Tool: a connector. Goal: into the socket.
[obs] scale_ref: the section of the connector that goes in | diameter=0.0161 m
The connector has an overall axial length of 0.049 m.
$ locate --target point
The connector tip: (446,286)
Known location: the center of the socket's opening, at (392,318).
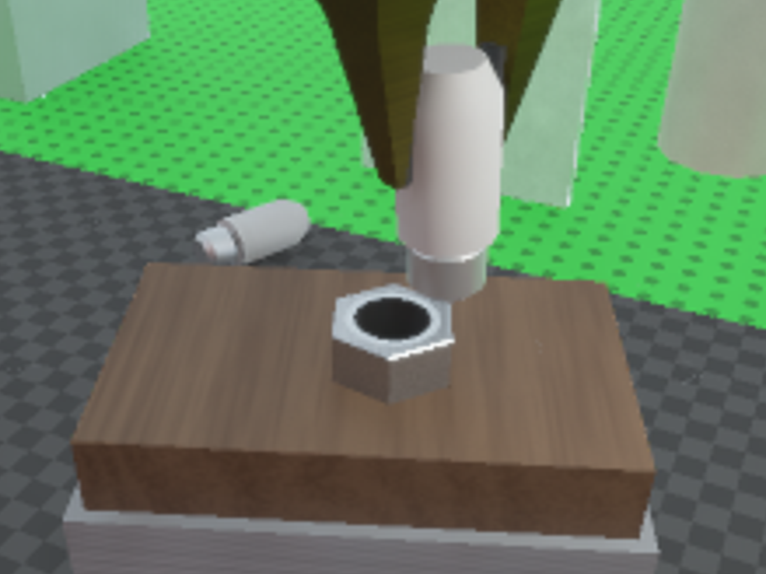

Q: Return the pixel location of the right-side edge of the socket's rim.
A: (431,320)
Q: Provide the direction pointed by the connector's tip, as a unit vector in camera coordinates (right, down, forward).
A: [0.06, 0.76, 0.65]
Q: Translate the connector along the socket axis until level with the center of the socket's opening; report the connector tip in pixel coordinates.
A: (443,324)
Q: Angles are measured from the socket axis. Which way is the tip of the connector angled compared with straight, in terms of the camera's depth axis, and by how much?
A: Away from the camera, 4.4°
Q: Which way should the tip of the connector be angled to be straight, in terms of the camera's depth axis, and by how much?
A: Toward the camera, 4.4°
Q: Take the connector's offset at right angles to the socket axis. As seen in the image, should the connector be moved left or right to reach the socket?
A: Left
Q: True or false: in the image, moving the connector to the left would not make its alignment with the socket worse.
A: True
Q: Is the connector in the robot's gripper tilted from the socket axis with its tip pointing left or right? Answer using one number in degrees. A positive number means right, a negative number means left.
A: 3.4
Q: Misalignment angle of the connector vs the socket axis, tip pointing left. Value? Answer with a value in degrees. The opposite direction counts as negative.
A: -3.4
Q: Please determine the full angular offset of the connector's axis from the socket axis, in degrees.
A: 5.6°
